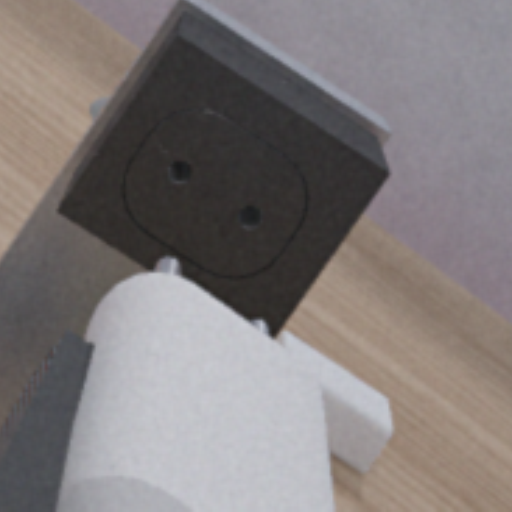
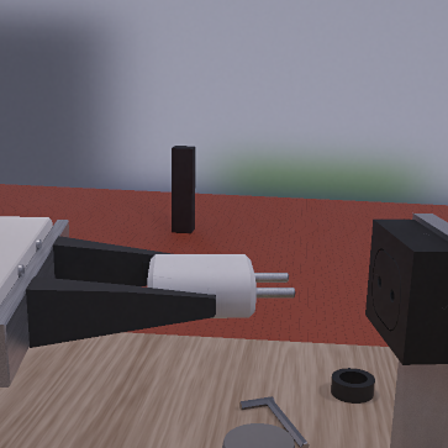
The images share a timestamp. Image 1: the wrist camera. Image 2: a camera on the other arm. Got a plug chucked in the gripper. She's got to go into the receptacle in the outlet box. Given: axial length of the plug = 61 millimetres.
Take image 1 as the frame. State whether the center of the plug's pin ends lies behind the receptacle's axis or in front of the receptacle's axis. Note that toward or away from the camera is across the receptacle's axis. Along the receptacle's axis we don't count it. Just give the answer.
in front
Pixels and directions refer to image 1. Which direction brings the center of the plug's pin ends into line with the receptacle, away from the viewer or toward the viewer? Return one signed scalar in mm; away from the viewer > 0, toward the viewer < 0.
1.9
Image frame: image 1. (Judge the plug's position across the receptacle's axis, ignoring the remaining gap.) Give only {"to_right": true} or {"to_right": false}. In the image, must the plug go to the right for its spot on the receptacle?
{"to_right": false}
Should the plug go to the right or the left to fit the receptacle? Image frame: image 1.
It should go to the left.
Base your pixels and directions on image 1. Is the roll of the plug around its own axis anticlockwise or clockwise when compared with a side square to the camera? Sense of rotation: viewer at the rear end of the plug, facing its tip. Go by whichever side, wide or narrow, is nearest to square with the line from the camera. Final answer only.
clockwise
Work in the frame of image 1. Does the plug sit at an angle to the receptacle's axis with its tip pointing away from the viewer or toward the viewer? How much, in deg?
0 deg
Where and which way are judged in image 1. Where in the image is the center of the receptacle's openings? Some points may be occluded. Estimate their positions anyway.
[215, 194]
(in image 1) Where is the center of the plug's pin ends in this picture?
[212, 299]
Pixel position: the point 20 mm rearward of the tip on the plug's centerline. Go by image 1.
[205, 375]
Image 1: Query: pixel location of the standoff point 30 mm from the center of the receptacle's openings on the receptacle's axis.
[209, 267]
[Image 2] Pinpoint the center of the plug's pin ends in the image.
[291, 284]
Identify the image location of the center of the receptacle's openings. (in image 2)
[385, 288]
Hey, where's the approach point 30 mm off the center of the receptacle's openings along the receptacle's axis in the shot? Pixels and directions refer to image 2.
[320, 289]
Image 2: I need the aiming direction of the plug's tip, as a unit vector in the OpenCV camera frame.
[0.99, 0.00, 0.13]
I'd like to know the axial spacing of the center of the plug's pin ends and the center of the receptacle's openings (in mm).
43.2
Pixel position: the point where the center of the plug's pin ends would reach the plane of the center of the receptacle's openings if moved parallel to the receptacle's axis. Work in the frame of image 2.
[386, 284]
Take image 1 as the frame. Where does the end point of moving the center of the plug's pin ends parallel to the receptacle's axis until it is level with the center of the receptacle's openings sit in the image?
[220, 186]
